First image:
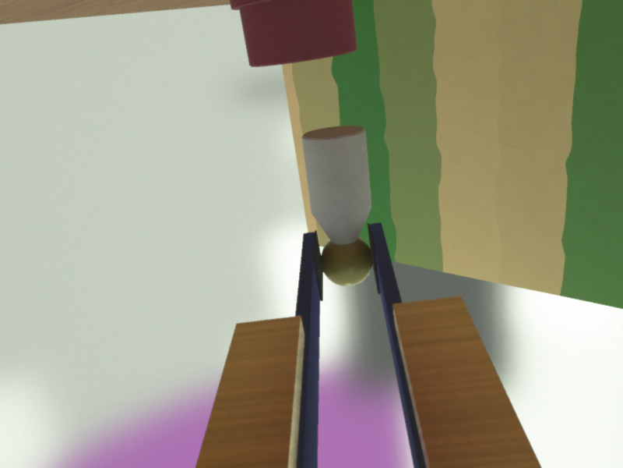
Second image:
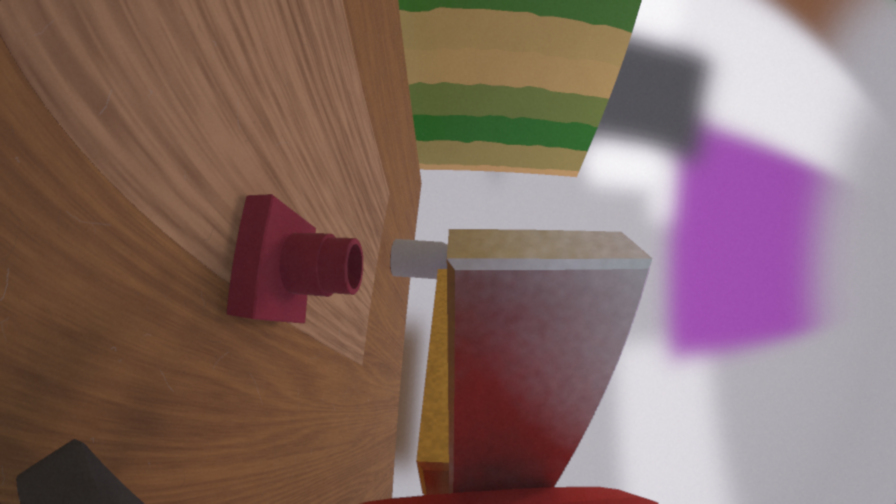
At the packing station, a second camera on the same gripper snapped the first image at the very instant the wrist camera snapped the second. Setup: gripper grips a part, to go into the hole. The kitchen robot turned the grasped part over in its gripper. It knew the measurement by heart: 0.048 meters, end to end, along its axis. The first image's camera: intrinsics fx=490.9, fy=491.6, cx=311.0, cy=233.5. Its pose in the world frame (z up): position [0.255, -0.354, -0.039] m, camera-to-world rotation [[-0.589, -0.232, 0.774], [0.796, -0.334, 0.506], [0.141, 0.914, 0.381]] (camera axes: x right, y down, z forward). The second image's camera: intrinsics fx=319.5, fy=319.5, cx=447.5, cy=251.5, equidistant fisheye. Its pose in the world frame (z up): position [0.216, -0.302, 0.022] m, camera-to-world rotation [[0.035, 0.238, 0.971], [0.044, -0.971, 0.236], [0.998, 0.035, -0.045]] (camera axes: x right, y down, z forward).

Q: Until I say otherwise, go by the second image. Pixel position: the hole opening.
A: (355, 266)
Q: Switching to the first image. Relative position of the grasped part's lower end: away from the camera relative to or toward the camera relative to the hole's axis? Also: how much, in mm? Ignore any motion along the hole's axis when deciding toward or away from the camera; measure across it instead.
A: away, 1 mm
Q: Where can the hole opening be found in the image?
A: (303, 58)
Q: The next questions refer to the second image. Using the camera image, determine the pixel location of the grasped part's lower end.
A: (394, 257)
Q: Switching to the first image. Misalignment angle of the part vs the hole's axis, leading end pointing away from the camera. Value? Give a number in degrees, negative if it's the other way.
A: 1.7
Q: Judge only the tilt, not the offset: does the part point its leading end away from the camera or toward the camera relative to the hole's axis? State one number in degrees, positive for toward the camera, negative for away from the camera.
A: -1.7
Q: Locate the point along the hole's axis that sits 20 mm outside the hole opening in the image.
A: (313, 132)
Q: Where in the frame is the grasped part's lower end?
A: (333, 131)
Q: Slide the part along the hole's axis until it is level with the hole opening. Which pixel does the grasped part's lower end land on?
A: (323, 55)
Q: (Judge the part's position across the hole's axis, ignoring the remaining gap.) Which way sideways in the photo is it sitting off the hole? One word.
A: right
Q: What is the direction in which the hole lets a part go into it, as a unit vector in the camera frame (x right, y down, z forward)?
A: [-0.14, -0.91, -0.38]
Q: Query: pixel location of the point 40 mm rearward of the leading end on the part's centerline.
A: (346, 259)
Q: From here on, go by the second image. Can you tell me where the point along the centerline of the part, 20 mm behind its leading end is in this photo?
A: (434, 260)
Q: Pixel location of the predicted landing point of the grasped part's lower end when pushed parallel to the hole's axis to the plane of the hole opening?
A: (354, 255)
